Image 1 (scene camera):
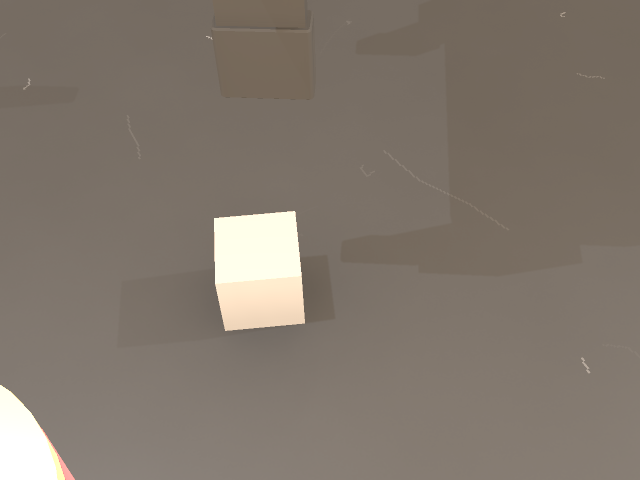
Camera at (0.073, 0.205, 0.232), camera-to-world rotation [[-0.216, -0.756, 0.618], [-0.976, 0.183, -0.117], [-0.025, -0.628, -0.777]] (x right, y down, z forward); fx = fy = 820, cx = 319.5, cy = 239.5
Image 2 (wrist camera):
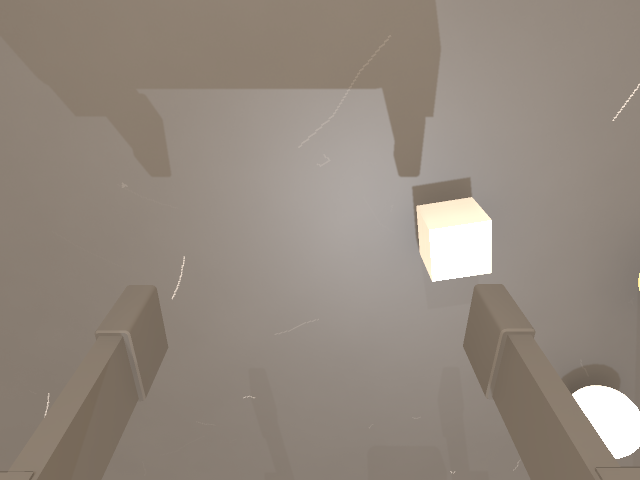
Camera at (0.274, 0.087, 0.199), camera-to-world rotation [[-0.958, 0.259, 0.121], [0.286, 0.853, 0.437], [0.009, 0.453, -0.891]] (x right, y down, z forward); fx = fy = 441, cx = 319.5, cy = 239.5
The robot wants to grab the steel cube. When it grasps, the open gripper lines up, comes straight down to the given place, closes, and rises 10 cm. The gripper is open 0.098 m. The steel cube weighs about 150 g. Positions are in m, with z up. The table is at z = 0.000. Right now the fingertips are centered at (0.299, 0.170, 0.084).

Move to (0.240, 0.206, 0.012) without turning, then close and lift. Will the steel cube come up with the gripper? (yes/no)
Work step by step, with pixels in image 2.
Open fingertips: (352, 256) and (552, 255)
Their height above the table: 0.012 m
Way in: clear.
The fingers overlap it by 0.015 m from their tips.
Width at the pads: 0.028 m
Once gripped, the pads press on it about 5° from head-on.
Weight: about 150 g
Center of mass: (452, 238), 0.009 m horizontally from the middle of where it's gripped
The pads can hold that.
Answer: yes
